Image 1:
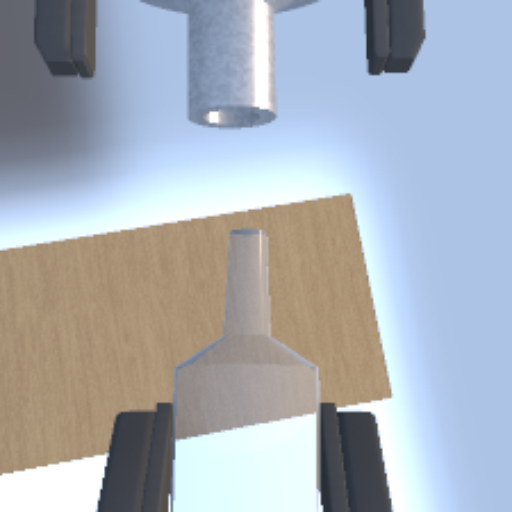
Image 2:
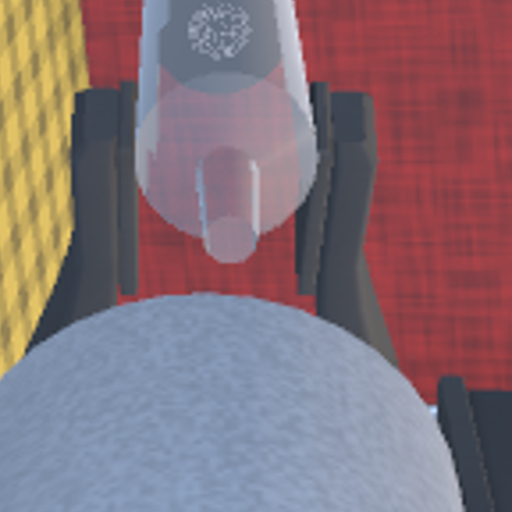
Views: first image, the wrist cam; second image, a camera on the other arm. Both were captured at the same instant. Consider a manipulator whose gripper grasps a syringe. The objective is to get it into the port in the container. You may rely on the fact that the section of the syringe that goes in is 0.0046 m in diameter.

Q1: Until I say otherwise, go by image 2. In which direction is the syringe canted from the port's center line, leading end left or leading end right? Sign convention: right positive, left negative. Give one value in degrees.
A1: 1
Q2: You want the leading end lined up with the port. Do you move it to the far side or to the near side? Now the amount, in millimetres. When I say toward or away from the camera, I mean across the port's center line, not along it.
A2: Far side, 2.7 mm
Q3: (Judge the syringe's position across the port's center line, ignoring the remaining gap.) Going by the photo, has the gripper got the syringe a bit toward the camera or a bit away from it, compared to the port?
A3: A bit toward the camera, 2.7 mm.
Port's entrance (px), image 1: [232, 117]
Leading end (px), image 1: [248, 232]
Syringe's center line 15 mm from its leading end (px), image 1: [246, 388]
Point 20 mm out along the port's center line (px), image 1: [233, 321]
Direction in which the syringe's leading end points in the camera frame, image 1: [0.00, -0.96, 0.29]
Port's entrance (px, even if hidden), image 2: [206, 360]
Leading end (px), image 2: [230, 239]
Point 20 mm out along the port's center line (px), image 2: [209, 215]
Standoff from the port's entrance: 11.1 mm
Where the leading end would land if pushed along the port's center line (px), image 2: [231, 322]
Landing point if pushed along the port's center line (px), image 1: [246, 123]
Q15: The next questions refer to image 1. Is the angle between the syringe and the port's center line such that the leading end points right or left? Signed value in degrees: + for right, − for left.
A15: 1
